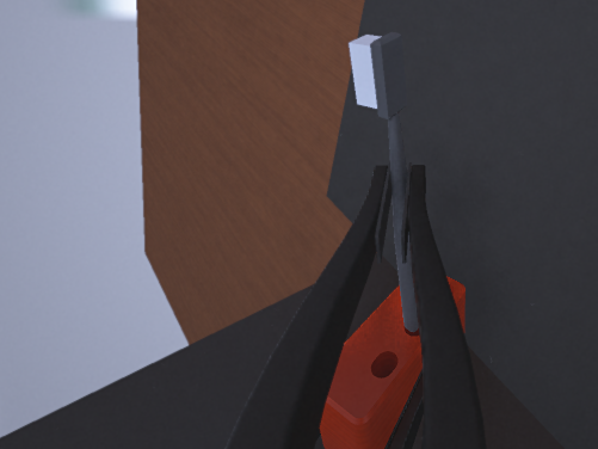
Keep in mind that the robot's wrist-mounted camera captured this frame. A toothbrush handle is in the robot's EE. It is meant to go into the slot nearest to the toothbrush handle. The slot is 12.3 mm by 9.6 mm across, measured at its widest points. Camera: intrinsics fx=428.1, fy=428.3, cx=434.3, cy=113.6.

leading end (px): (414, 326)
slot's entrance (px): (416, 324)
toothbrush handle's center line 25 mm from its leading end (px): (410, 287)
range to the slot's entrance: 21.9 cm
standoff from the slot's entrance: 4.5 mm
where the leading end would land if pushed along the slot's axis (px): (414, 333)

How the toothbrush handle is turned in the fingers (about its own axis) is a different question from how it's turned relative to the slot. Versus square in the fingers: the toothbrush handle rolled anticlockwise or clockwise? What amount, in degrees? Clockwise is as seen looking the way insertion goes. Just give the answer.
clockwise, 29°

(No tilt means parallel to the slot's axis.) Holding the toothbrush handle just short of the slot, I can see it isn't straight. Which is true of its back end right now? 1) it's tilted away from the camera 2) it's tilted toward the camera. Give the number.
2

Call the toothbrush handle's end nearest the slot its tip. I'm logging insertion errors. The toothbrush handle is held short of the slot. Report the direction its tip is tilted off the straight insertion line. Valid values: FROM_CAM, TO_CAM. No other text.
FROM_CAM

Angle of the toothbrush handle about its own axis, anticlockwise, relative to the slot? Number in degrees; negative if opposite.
4

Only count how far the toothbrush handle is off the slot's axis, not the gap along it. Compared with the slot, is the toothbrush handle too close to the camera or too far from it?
Too close

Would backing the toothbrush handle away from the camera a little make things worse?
No
